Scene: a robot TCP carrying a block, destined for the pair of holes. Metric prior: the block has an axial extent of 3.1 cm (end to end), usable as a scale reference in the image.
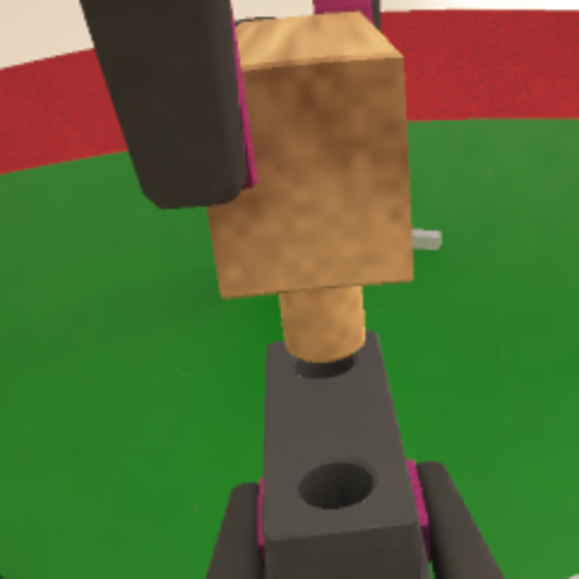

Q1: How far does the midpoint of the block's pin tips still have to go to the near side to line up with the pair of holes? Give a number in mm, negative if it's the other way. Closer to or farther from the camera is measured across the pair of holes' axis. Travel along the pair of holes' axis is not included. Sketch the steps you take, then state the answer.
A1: Leading end at (322,288), pair of holes at (329,414)
Gap along the axis ≈ 19.3 mm
Pushed straight in, it lands at (338,422)
Its miss has a component of 8.7 px to the near side
Scale that way ≈ 4.06 px/mm
Offset = 8.7 / 4.06 = 2.1 mm
Final answer: -2.1
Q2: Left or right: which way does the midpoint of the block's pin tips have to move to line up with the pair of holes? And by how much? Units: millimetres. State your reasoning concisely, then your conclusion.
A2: Leading end at (322,288), pair of holes at (329,414)
Gap along the axis ≈ 19.3 mm
Pushed straight in, it lands at (338,422)
Its miss has a component of 8.8 px right
Scale that way ≈ 7.5 px/mm
Offset = 8.8 / 7.5 = 1.2 mm
Final answer: left, 1.2 mm
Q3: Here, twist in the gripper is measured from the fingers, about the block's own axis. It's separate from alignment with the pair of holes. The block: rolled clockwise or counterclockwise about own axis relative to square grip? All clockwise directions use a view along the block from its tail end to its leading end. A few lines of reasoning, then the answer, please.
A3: Across its leading end, its midline runs from (289,292) to (356,285)
Square in the fingers, that would run from (290,288) to (355,289)
So it's rolled about 15° counterclockwise
Final answer: counterclockwise
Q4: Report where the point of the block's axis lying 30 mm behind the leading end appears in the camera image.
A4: (298,39)
